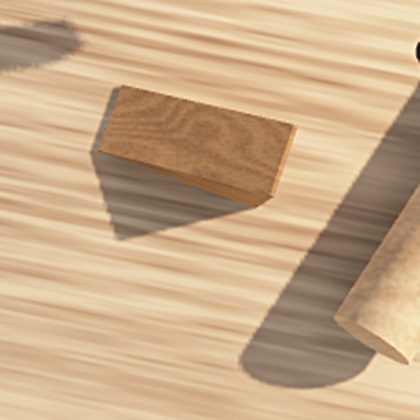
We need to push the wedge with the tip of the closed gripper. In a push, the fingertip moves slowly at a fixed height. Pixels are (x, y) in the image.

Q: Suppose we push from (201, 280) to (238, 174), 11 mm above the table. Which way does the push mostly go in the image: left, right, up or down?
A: up

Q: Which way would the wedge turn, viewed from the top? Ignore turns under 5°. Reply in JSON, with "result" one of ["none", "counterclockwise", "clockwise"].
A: {"result": "counterclockwise"}
